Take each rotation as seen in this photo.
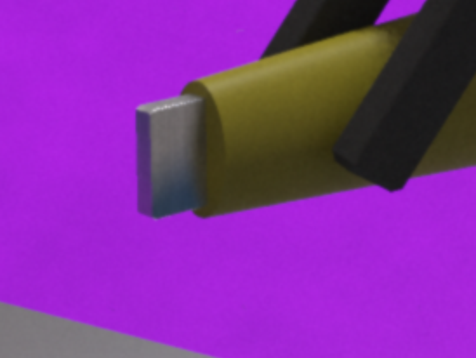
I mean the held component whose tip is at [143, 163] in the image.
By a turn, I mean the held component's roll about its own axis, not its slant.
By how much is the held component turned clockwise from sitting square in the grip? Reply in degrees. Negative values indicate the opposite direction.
-16

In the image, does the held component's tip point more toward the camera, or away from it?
toward

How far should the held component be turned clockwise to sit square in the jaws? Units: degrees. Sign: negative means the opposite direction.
16
